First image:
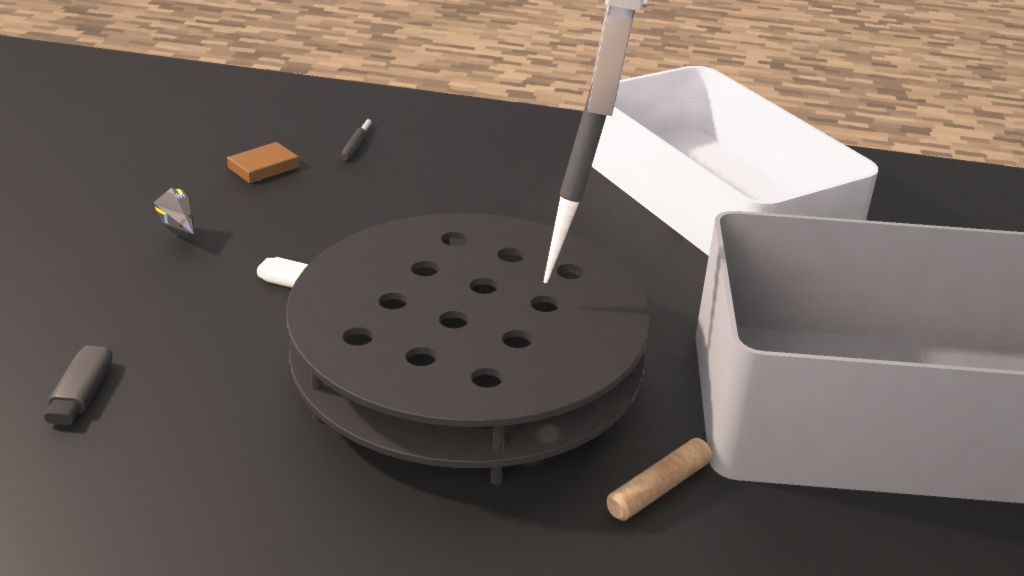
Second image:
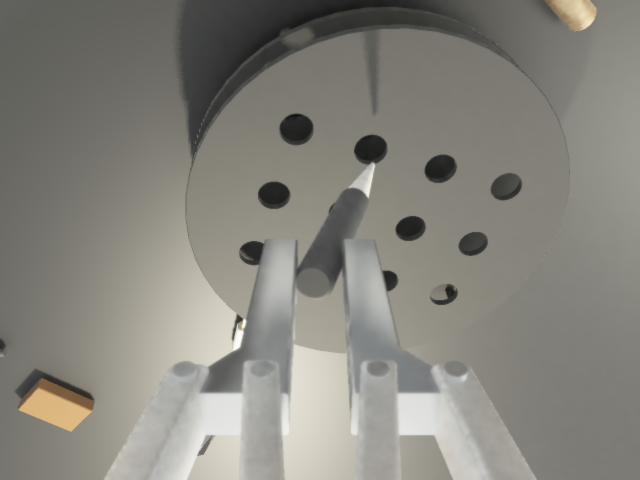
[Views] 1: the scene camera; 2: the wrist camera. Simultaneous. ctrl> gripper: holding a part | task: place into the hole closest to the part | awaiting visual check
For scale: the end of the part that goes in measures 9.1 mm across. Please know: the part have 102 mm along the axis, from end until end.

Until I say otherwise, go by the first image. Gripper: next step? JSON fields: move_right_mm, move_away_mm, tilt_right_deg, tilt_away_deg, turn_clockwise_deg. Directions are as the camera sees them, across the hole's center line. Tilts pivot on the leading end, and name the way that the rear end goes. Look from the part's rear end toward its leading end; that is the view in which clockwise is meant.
{"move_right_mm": 0.5, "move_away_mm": -1.0, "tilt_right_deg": -12, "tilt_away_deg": -17, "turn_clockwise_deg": 0}
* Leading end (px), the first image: (545, 282)
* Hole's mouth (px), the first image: (544, 303)
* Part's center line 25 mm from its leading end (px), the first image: (559, 233)
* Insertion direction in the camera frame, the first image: [-0.05, 0.83, 0.55]
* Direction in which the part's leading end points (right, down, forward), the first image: [-0.26, 0.92, 0.28]
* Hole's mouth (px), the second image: (370, 149)
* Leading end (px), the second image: (372, 164)
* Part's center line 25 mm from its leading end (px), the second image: (362, 185)
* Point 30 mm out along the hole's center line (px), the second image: (382, 186)
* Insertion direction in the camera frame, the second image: [-0.08, -0.59, 0.81]
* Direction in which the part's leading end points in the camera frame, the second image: [0.22, -0.41, 0.89]
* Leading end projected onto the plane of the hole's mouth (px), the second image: (368, 151)
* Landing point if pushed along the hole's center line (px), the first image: (544, 302)
